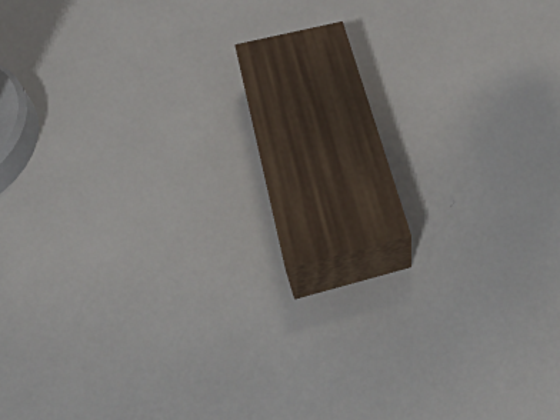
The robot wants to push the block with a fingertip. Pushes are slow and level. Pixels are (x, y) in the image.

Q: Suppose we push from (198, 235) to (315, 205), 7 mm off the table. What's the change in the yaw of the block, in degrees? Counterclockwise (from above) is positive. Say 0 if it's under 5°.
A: 27
